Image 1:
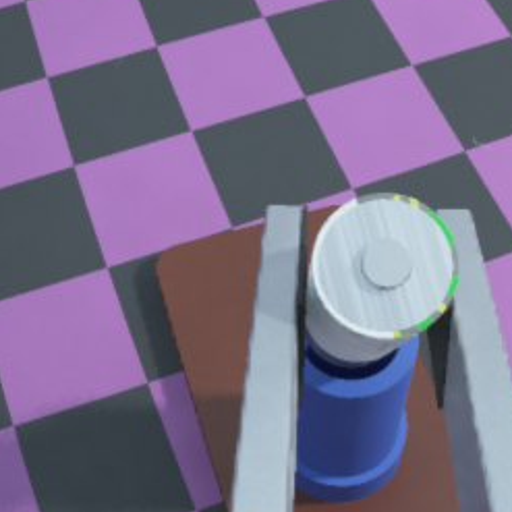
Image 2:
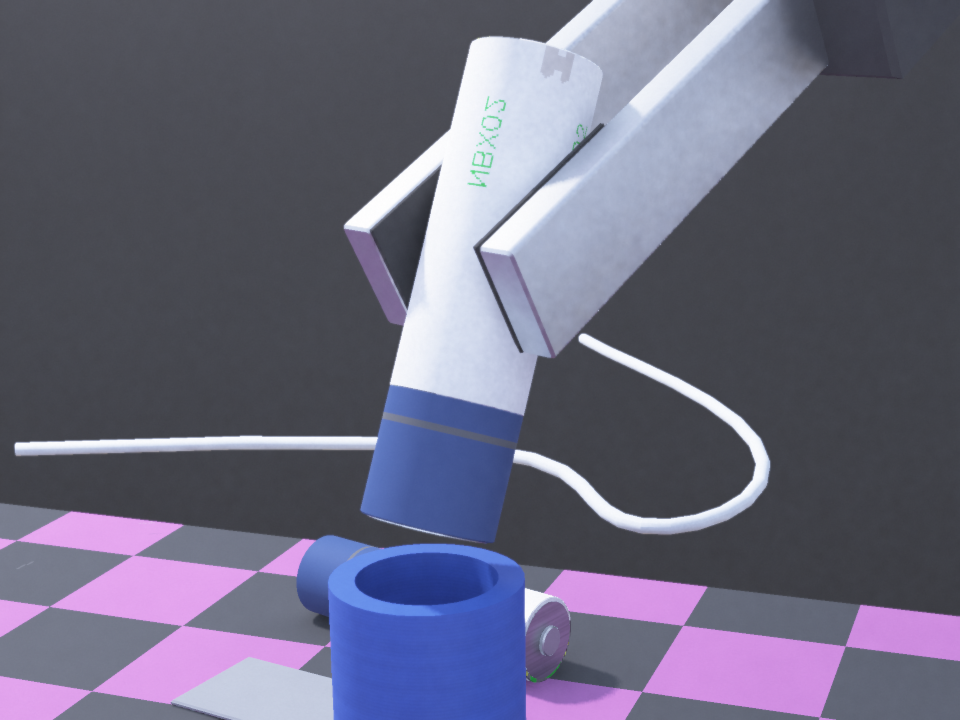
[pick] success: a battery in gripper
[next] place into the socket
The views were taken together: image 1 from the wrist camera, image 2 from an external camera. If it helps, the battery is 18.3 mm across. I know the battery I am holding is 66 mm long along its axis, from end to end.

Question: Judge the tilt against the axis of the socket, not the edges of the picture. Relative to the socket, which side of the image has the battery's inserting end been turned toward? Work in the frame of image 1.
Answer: Left

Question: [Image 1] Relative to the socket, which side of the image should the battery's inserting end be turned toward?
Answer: Right

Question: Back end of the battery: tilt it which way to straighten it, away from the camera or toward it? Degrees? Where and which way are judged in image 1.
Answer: Away from the camera, 22°
